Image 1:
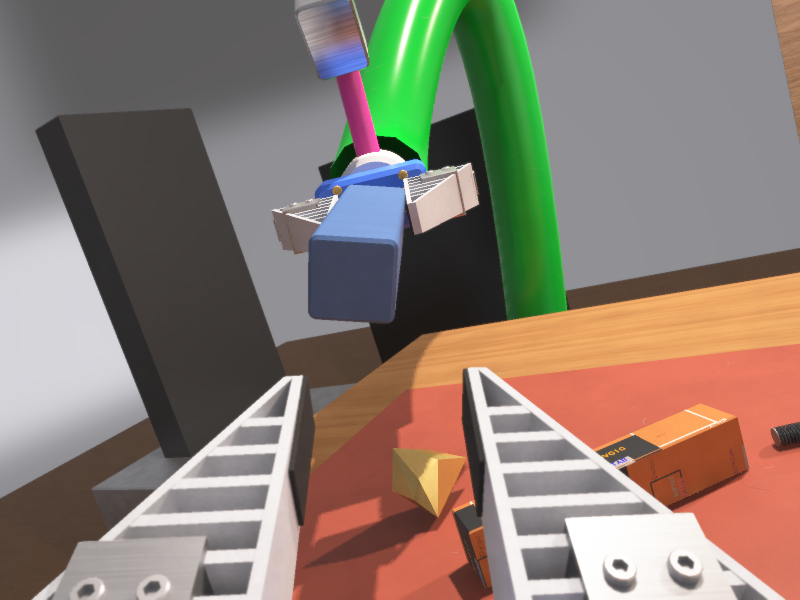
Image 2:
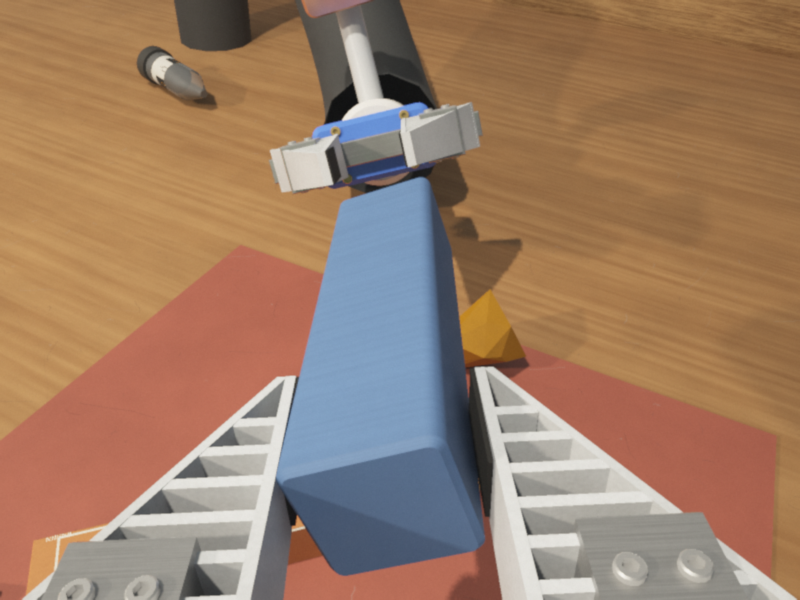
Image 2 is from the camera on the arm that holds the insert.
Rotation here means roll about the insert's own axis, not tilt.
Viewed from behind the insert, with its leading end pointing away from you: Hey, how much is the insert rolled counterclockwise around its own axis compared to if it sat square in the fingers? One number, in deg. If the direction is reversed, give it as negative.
16
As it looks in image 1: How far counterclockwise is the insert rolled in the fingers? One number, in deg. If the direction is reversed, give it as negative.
-16
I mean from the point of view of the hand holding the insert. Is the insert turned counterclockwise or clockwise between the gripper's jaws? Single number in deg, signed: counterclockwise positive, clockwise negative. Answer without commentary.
16
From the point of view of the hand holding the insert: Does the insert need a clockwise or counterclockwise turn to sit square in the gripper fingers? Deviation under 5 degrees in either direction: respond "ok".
clockwise
